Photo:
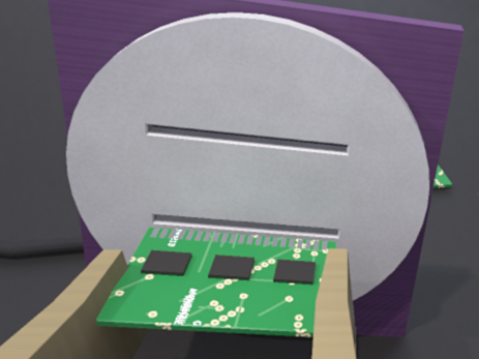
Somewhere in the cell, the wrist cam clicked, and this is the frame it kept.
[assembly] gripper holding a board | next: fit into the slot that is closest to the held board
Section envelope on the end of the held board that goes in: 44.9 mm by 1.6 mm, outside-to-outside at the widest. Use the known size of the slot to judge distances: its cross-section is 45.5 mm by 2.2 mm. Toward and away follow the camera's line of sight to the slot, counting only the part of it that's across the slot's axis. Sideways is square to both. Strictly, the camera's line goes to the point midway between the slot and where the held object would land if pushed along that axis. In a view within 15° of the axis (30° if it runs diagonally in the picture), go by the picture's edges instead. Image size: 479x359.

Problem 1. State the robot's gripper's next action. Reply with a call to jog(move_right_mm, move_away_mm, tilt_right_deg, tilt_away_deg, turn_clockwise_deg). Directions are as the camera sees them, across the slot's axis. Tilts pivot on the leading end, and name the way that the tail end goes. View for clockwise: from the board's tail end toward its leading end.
jog(-0.1, -0.1, 0, 0, 0)
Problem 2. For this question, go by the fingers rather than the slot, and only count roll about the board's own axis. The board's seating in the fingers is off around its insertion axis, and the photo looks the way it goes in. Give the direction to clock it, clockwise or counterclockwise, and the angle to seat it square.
counterclockwise, 10°
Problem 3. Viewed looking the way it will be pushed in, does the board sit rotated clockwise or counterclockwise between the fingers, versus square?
clockwise
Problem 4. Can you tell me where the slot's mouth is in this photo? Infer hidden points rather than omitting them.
(248, 226)
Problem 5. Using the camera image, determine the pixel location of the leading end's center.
(245, 236)
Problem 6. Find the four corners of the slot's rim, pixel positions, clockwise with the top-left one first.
(153, 215), (338, 230), (337, 237), (154, 222)
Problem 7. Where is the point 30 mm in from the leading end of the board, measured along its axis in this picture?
(217, 324)
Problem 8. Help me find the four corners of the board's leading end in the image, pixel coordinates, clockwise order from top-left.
(150, 226), (335, 241), (334, 246), (151, 232)
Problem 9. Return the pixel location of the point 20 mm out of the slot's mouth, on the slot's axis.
(231, 278)
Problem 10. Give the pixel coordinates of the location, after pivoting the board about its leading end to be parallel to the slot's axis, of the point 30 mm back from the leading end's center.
(217, 324)
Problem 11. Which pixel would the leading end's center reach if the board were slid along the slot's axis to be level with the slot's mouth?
(248, 226)
